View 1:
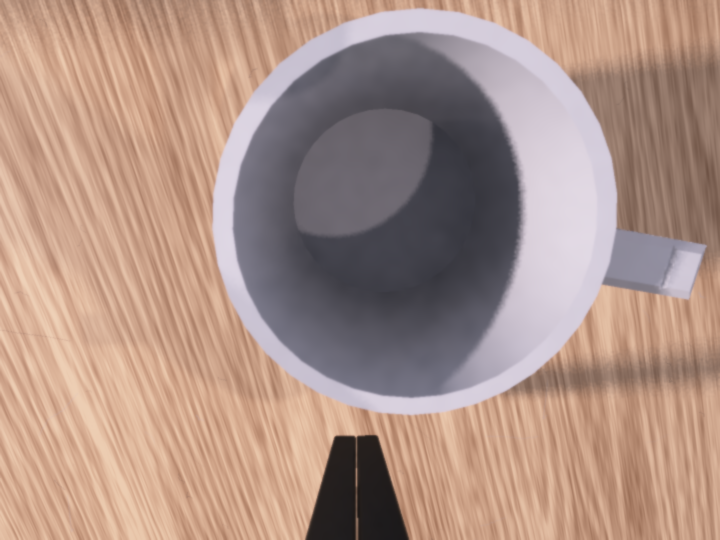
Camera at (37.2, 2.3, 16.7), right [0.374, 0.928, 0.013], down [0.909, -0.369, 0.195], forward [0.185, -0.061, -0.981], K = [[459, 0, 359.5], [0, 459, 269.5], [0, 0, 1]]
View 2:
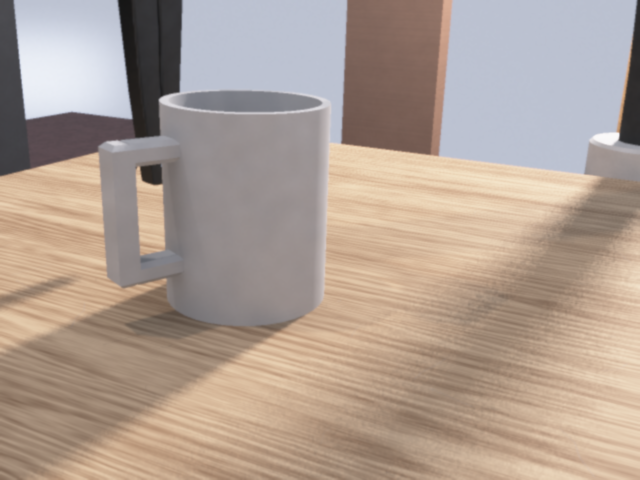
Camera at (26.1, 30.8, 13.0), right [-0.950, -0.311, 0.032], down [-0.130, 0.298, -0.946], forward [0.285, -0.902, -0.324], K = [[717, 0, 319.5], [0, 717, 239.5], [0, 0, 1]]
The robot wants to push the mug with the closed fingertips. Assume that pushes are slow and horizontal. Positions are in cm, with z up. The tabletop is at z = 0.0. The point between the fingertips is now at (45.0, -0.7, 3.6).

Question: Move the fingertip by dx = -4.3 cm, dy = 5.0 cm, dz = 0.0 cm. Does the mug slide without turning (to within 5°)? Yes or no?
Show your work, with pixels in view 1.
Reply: The push goes from (356, 447) to (458, 264).
In view 1, it goes mostly up.
The center of mass is at (414, 214).
The push's line passes right of the center of mass.
Pushing up, right of the center of mass, turns it counterclockwise.
Answer: No
